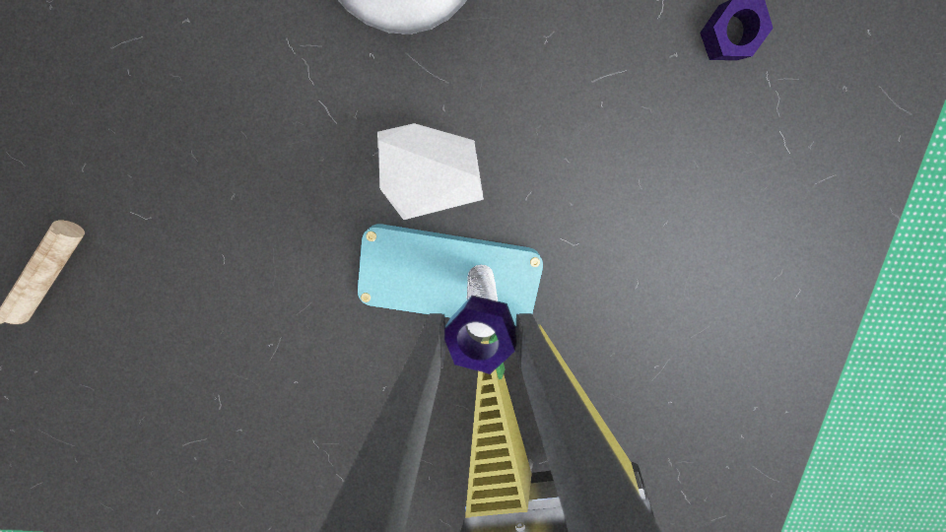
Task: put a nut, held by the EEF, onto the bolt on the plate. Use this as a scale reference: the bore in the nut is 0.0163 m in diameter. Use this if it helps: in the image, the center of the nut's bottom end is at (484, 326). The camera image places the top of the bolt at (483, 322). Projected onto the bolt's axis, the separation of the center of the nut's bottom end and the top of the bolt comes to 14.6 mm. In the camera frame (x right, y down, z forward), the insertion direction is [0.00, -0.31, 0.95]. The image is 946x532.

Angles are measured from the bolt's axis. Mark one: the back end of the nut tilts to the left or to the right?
left
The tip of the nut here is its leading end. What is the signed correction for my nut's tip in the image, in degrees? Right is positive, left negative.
-12.7°
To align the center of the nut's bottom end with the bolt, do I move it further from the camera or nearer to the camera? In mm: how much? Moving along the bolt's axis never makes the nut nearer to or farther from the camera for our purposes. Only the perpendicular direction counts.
Further, 5.3 mm
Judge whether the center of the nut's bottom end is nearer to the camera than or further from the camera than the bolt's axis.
Nearer
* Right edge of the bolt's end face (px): (499, 321)
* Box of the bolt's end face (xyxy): [467, 307, 499, 336]
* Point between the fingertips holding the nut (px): (480, 331)
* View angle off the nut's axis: 28.6°
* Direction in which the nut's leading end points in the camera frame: [0.22, -0.31, 0.93]
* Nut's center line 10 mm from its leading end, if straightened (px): (485, 337)
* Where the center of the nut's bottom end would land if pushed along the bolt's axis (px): (483, 311)
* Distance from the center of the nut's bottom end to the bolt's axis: 5.3 mm
